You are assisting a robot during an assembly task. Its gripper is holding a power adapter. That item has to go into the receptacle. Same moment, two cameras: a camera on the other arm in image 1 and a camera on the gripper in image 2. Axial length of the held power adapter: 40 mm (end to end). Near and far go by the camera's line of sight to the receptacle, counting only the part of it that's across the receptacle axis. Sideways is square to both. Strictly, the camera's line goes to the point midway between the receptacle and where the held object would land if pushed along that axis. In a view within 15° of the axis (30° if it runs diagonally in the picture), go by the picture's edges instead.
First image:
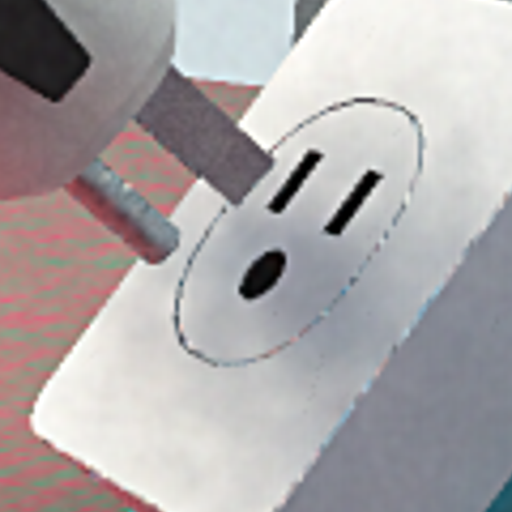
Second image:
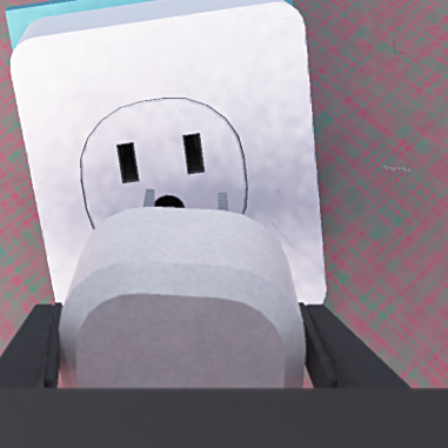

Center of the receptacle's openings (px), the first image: (295, 230)
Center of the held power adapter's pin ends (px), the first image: (204, 207)
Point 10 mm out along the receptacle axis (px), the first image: (233, 176)
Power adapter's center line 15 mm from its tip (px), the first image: (103, 116)
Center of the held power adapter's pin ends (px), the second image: (185, 232)
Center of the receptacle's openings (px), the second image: (164, 182)
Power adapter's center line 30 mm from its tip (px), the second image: (180, 327)
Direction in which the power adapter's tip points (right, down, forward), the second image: [0.11, -0.25, 0.96]
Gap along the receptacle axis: 11.9 mm
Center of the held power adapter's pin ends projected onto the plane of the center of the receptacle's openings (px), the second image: (179, 204)
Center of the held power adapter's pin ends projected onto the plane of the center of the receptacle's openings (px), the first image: (279, 271)
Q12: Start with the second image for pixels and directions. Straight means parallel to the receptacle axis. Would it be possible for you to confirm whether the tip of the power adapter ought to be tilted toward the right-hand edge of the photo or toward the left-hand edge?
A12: It ought to be tilted toward the left-hand edge.
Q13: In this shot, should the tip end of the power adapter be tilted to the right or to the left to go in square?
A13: It should be tilted to the left.
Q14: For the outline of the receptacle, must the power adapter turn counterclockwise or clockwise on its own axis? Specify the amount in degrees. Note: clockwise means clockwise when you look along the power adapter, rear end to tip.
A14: Counterclockwise, 8.5°
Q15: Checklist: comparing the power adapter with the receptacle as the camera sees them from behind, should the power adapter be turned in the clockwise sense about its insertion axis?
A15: No
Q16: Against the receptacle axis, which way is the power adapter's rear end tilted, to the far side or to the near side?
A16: Near side
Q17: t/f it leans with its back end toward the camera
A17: true
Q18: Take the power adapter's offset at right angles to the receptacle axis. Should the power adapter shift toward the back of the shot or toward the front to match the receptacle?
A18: Toward the front
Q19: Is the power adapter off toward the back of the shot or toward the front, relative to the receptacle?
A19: Toward the back
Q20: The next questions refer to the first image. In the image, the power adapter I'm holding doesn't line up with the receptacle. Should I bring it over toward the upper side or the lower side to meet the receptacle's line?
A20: upper
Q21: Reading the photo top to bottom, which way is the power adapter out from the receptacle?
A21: Toward the bottom
